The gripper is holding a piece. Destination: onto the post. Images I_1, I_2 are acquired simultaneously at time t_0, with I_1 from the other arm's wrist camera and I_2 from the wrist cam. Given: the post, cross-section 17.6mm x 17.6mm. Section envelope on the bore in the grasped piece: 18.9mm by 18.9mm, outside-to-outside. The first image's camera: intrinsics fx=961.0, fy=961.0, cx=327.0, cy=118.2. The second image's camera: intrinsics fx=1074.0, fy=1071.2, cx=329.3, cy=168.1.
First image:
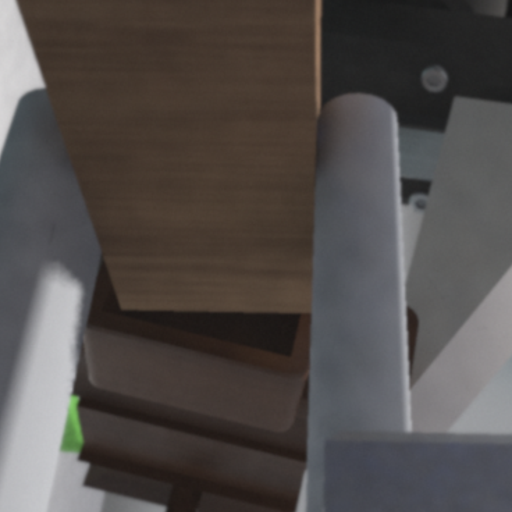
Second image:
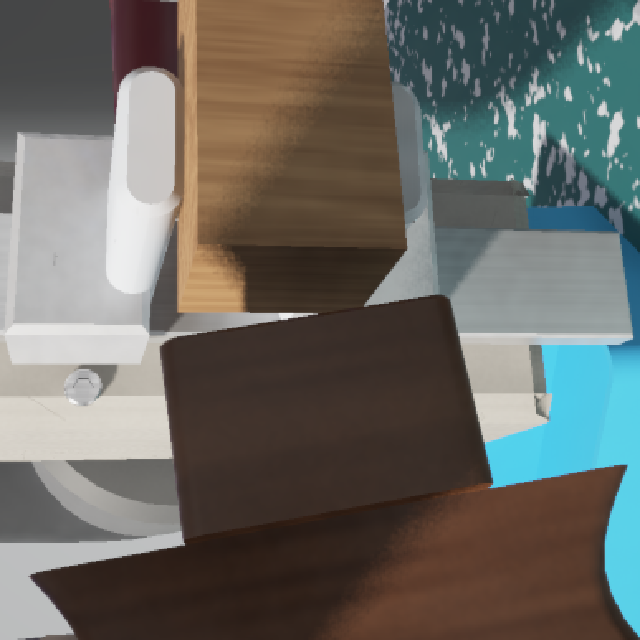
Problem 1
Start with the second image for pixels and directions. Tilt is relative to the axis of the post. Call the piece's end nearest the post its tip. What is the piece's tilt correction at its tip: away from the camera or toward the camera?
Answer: The tip needs 2° away from the camera.
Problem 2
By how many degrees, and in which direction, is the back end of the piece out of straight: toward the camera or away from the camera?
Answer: 2°, away from the camera
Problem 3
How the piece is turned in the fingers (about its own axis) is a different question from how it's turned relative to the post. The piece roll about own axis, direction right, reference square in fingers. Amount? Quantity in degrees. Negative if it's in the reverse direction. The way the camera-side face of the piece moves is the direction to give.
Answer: 2
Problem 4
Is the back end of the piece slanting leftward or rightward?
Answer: It slants rightward.
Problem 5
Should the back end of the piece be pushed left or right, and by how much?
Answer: Left, 7°
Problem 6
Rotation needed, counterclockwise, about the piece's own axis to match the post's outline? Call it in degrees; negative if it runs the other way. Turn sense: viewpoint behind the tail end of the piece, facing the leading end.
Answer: -10
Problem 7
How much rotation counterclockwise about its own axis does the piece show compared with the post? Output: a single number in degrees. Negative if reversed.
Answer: 10
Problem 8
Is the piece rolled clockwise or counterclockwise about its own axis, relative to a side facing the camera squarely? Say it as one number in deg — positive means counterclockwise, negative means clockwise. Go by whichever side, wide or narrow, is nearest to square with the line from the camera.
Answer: -4
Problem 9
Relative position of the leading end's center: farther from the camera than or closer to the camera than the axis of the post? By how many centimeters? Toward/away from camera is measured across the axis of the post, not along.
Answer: 0.11 cm closer
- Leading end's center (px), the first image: (221, 251)
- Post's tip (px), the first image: (226, 228)
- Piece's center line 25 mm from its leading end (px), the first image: (211, 354)
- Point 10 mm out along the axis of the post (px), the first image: (233, 278)
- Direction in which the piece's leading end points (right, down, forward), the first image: [0.13, -0.61, -0.78]
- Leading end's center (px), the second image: (304, 352)
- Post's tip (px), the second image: (285, 282)
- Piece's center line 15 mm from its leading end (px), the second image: (335, 532)
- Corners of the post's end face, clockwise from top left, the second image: (198, 243), (407, 249), (357, 314), (177, 312)
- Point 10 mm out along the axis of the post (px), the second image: (290, 393)
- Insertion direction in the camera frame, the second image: [-0.06, -0.90, 0.43]
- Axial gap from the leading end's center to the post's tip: 0.68 cm
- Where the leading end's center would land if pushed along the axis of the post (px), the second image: (300, 277)
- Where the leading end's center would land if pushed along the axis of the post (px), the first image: (216, 216)
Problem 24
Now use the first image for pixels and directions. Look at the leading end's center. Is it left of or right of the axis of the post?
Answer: Left
